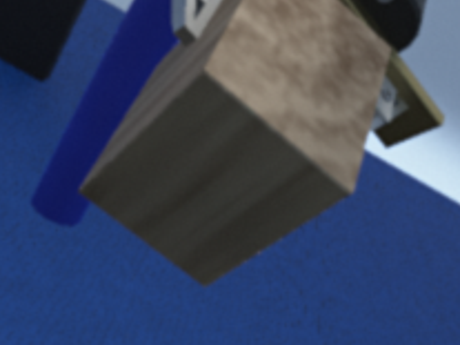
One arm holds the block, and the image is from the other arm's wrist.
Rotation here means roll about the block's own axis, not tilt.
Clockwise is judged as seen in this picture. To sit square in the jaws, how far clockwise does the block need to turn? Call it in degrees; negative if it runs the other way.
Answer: 11
